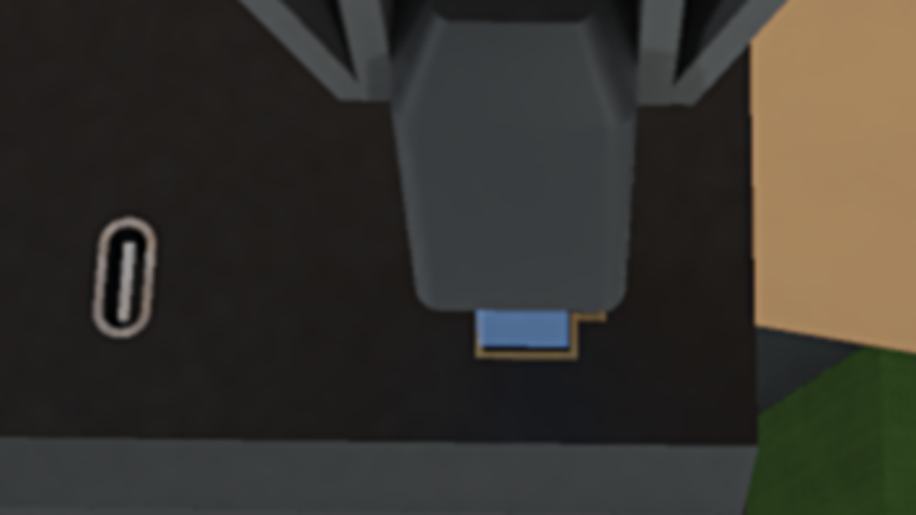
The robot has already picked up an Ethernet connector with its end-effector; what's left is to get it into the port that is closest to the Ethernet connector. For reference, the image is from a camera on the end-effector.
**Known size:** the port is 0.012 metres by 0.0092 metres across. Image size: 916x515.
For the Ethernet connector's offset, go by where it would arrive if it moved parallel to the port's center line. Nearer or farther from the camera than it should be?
nearer

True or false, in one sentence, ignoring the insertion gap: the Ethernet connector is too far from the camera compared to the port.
False, it is not too far from the camera.

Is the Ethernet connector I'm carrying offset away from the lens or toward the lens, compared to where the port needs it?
It's offset toward the lens.
